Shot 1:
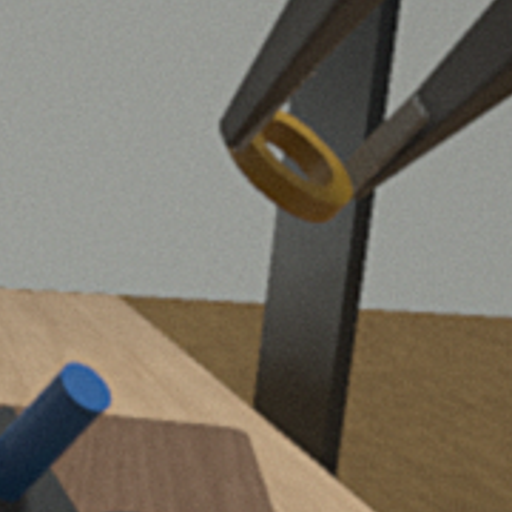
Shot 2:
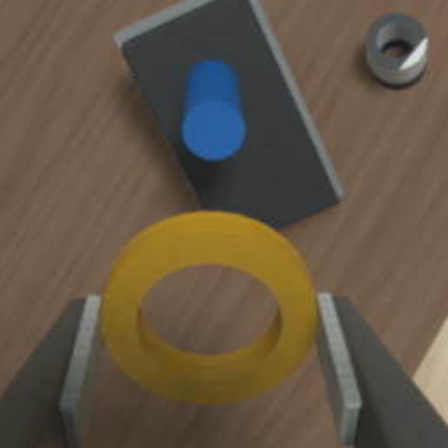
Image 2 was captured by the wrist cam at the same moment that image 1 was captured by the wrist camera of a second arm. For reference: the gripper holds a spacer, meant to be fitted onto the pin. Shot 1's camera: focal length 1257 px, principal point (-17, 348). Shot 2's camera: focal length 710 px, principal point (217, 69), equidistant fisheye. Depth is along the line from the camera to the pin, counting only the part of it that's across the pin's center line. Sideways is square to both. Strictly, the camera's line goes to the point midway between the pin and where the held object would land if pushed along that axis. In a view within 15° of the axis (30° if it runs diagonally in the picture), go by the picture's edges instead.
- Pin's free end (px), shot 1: (86, 386)
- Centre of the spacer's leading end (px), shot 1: (278, 172)
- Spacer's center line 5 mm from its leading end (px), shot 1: (293, 156)
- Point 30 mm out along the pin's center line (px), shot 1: (155, 312)
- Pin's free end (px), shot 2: (213, 130)
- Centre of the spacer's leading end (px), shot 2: (209, 301)
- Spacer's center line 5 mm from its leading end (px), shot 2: (209, 320)
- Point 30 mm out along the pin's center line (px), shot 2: (215, 178)
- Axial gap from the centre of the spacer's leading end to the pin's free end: 78.1 mm
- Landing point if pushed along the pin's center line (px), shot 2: (206, 129)
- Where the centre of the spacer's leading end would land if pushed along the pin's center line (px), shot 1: (81, 383)
